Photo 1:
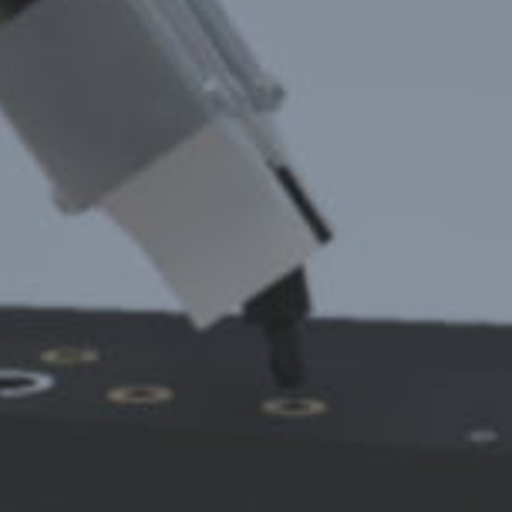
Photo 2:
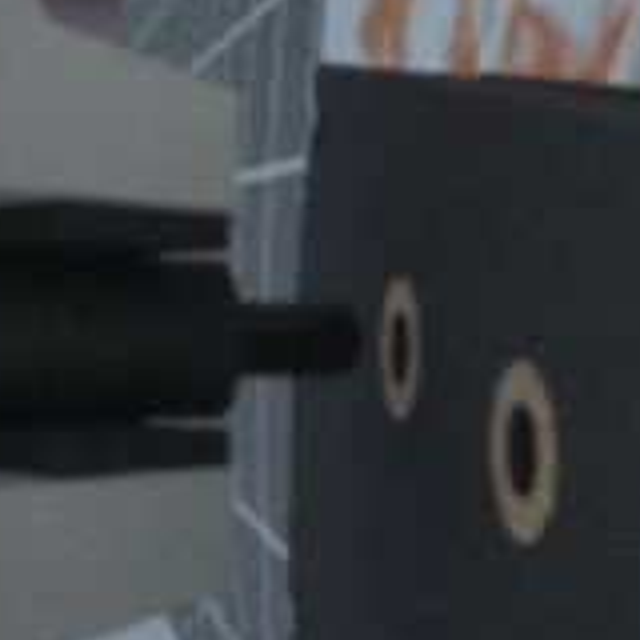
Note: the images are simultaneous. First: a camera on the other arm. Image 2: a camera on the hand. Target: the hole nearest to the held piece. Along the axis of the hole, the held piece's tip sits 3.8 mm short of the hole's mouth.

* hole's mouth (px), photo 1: x=294, y=406
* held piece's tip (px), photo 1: x=291, y=384
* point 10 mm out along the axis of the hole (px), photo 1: x=294, y=346
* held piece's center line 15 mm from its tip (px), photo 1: x=273, y=293
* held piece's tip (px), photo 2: x=352, y=339
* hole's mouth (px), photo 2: x=399, y=348
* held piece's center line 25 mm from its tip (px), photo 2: x=28, y=339
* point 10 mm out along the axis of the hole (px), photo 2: x=271, y=347
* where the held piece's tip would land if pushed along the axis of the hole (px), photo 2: x=401, y=340
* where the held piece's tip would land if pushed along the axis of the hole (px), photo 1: x=291, y=407
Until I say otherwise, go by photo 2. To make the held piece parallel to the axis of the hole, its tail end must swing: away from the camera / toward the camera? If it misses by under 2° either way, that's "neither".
away
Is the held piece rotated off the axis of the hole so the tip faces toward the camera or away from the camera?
away
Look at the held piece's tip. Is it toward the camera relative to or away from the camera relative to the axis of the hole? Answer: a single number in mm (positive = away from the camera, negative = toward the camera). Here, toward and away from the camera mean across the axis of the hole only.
-0.3
